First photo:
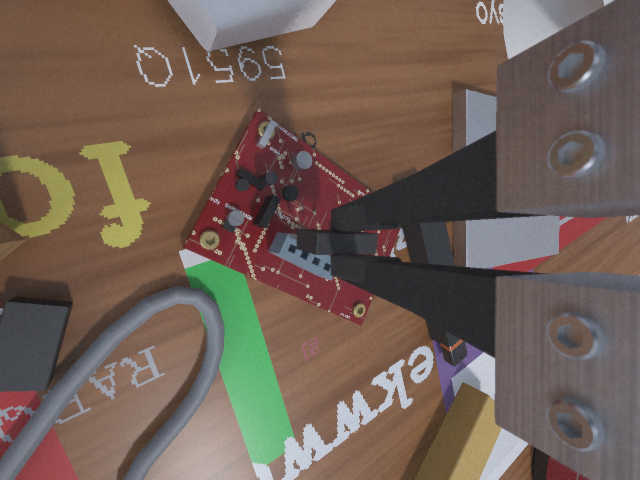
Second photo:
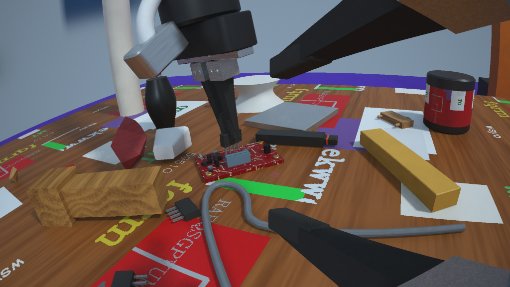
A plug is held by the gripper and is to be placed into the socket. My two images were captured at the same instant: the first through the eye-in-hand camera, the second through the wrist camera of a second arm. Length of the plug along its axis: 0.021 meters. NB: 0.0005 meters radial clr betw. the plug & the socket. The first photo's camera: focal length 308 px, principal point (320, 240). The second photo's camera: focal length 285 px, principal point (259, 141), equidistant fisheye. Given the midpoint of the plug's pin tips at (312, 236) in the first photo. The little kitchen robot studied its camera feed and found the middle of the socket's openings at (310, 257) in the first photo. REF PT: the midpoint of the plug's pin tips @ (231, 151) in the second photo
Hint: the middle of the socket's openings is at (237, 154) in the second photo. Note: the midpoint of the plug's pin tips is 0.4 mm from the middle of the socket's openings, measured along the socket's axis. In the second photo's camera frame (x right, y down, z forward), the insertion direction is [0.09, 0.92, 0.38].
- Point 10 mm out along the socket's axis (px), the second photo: (235, 144)

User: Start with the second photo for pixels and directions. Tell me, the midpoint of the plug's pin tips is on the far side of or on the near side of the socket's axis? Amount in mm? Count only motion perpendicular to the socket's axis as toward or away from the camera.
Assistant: 6 mm to the far side

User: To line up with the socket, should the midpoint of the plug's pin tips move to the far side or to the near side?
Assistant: Near side

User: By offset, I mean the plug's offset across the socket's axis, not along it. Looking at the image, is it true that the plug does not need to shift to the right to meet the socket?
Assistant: No
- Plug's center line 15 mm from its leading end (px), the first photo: (337, 241)
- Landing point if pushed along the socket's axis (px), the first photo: (312, 236)
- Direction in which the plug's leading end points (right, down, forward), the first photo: [-0.52, -0.11, 0.84]
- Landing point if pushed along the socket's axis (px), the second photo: (232, 152)
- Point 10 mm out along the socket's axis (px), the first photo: (326, 261)

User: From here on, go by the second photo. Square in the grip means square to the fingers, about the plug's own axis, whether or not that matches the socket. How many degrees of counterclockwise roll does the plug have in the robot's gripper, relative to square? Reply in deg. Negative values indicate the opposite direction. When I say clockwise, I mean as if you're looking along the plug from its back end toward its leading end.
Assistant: 0
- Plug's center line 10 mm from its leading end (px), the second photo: (231, 142)

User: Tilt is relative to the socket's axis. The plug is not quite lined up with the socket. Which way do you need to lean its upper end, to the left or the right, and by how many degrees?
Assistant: To the left, 4°

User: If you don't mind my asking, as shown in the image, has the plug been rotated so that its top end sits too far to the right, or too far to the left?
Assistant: Its top end sits 4° too far to the right.

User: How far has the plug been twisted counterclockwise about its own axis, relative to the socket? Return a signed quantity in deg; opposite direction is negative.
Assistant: 25

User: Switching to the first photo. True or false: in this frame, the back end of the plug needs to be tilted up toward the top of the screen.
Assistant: True

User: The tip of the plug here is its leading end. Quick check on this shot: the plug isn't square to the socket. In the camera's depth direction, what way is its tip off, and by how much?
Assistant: Toward the camera, 2°
